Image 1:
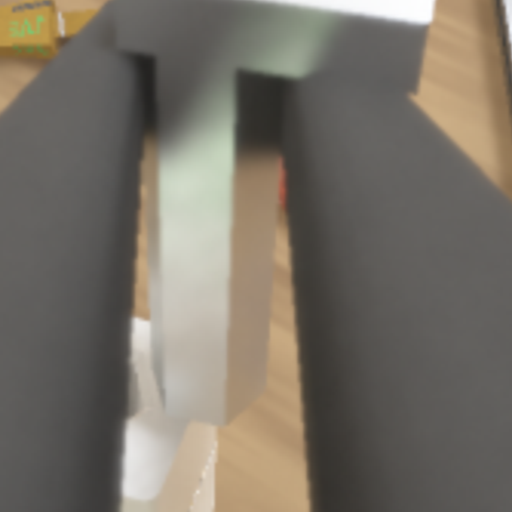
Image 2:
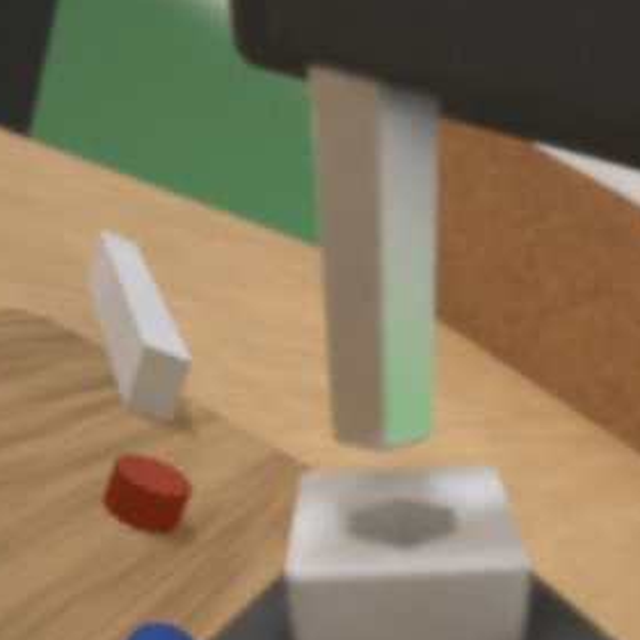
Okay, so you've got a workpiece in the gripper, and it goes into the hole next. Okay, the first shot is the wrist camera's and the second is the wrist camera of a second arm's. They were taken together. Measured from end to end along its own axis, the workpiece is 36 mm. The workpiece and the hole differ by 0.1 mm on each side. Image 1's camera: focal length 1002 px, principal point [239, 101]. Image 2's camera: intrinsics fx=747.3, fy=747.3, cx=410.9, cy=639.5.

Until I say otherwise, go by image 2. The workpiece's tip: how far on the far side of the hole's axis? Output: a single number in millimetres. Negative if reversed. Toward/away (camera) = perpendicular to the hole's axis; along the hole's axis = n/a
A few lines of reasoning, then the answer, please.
Image 2: tip at [380, 434], hole at [402, 513]
Image 1: tip at [208, 383], hole at [88, 387]
Let g be the gap along the axis, d the offset away from image 2's camera, and s the offset to the right in image 2
s ≈ -1.4 mm
In image 2 it looks 6.0 mm out along the axis: 0.9 g + 0.43 d + 0.01 s = 6.0
In image 1 it looks 8.4 mm across the axis (right is positive): 0.88 d - 0.48 s = 8.4
Solving: g = 2.5 mm, d = 8.8 mm
Answer: 8.8
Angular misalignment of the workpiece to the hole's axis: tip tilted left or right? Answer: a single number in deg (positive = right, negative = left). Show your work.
Tip at [380, 434]
20 mm back along its center line: [372, 108]
If it were straight, that would be at [365, 108]
The difference has a component of 7.1 px right
At about 16.69 px/mm, that's 7.1 / 16.69 = 0.4 mm
Its tail end leans asin(0.4 / 20) = 1° that way, so its tip points left
Answer: -1
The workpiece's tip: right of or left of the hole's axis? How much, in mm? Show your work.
Tip at [380, 434], hole at [402, 513]
Gap along the axis ≈ 2.4 mm
Pushed straight in, it lands at [381, 464]
Its miss has a component of 19.6 px left
Scale that way ≈ 13.8 px/mm
Offset = 19.6 / 13.8 = 1.4 mm
Answer: left, 1.4 mm
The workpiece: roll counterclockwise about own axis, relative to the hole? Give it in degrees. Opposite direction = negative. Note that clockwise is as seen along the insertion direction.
4
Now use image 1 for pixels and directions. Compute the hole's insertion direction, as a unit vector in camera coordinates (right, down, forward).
[-0.04, 0.82, 0.58]
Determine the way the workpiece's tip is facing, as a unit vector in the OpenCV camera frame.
[-0.03, 0.80, 0.59]
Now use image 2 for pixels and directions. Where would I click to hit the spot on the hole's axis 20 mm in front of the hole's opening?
[393, 163]
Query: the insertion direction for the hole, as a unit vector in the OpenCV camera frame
[0.02, 0.82, 0.58]
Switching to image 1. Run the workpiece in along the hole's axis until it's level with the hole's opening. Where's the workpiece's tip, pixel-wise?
[207, 405]
